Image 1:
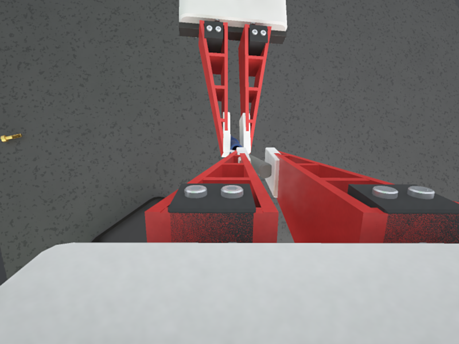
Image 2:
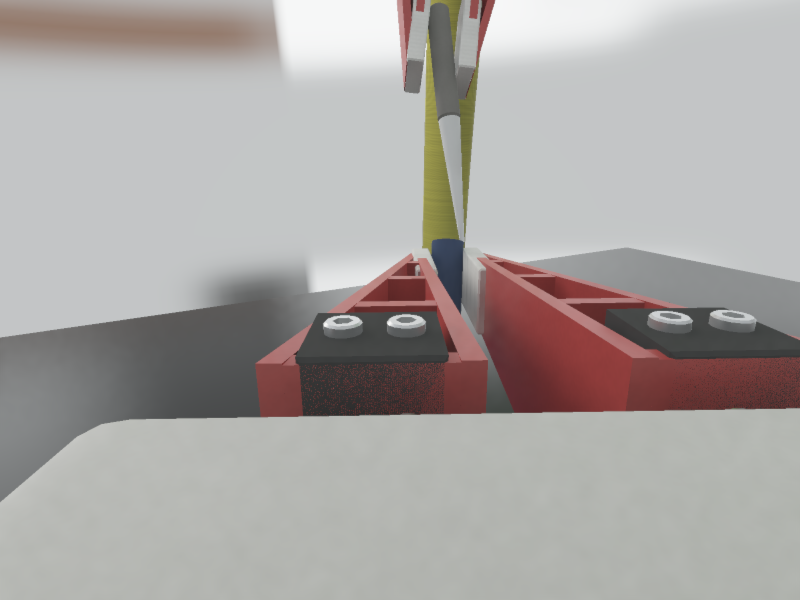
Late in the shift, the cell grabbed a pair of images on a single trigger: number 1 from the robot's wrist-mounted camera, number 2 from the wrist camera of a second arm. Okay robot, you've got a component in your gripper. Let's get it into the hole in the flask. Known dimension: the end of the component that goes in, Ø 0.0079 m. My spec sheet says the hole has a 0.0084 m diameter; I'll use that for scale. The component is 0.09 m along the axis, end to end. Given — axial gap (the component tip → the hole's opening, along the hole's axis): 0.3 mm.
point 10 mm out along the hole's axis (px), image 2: [448, 214]
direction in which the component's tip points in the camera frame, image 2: [0.09, 0.99, -0.09]
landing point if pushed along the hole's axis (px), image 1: [230, 150]
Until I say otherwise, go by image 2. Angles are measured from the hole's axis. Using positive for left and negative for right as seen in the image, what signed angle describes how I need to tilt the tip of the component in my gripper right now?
8°
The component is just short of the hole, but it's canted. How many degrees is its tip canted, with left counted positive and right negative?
-8°
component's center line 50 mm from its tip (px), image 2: [448, 109]
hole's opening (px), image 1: [236, 150]
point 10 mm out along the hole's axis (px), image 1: [237, 151]
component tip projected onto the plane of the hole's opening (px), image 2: [462, 243]
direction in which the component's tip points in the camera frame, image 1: [-0.21, -0.20, 0.96]
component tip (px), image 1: [230, 150]
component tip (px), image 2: [462, 242]
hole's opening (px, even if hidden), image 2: [447, 242]
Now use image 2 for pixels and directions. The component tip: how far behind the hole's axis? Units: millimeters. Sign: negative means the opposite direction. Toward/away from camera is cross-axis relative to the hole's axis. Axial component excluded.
0.9
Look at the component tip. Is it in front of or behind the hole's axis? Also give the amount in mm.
behind, 0.9 mm
